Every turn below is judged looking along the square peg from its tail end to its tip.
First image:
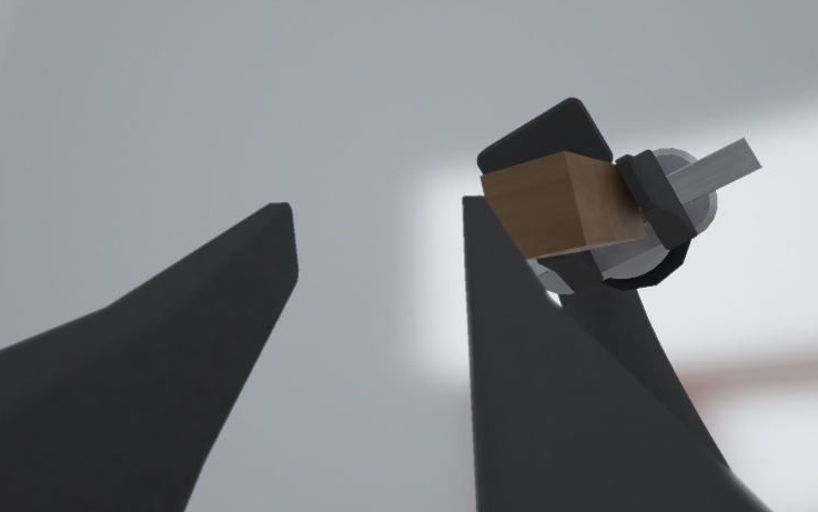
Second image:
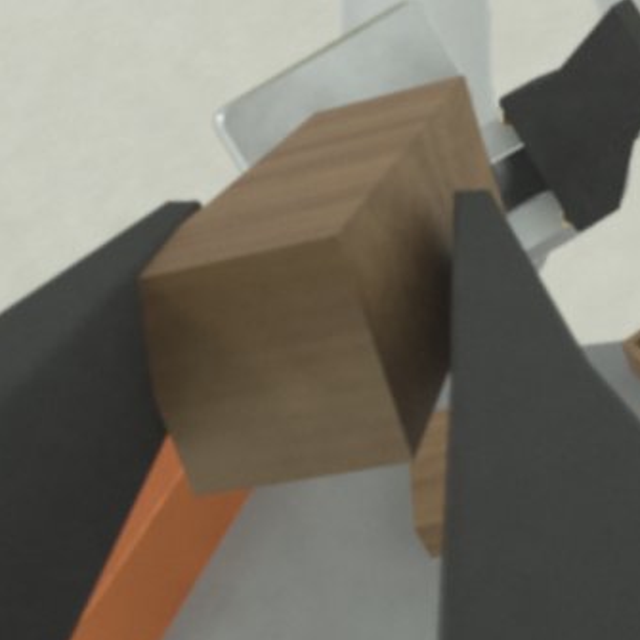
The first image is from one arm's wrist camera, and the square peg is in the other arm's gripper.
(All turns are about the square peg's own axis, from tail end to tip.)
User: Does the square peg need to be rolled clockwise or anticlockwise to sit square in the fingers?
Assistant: clockwise
